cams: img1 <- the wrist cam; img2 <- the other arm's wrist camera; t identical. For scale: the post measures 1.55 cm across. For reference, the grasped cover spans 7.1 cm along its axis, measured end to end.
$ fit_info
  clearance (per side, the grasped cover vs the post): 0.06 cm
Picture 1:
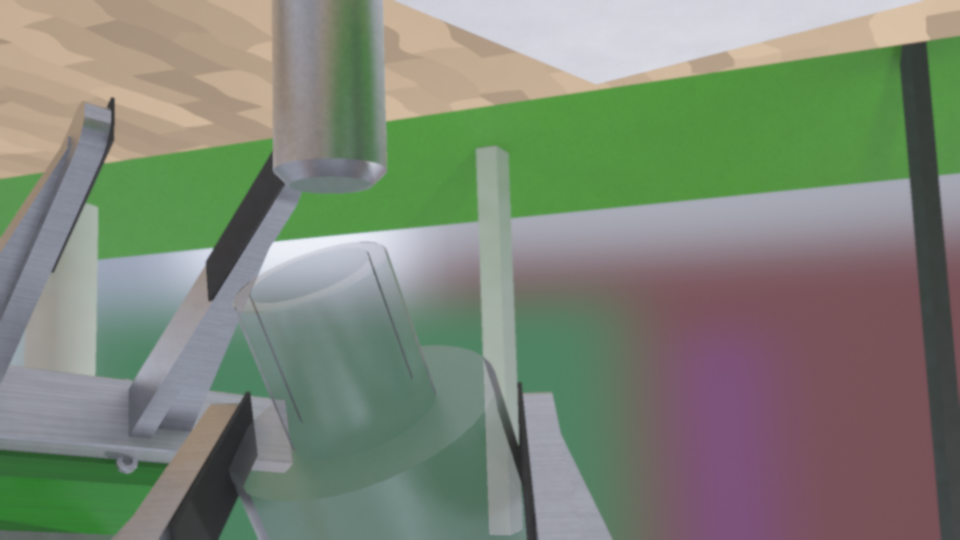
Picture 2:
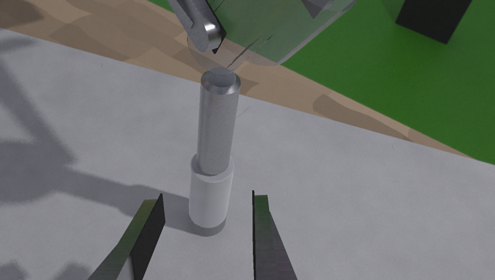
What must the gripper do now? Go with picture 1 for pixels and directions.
Swing the grasped cover's tail end 19° to the left and 24° toward the viewer, pivoting on its leading end. Move the grasped cover 3 mm to the right and 2 mm away from the viewer. Then push it straight on.
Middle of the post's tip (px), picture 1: x=330, y=185
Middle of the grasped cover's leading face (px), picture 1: x=309, y=274
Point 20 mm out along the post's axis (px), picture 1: x=333, y=331
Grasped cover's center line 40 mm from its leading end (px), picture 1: x=402, y=517
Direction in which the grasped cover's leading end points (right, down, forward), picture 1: [-0.28, -0.90, -0.34]
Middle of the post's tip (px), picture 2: x=221, y=77
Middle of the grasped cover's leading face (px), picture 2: x=213, y=48
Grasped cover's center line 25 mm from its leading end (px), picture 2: x=253, y=7
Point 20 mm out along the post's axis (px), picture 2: x=225, y=33
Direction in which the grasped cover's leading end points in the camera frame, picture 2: [-0.57, 0.37, 0.73]
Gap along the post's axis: 12 mm
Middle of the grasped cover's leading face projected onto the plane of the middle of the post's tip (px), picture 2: x=211, y=75
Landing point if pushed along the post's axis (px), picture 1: x=308, y=182

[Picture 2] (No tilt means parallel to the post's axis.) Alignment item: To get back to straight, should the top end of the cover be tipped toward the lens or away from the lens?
The top end should be tipped 13° away from the lens.

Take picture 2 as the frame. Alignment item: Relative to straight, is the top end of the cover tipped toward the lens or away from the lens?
The top end is tipped 13° toward the lens.

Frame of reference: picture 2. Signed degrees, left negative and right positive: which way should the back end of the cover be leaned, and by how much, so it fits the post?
-27°

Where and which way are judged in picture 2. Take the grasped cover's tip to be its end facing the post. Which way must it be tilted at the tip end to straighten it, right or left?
right
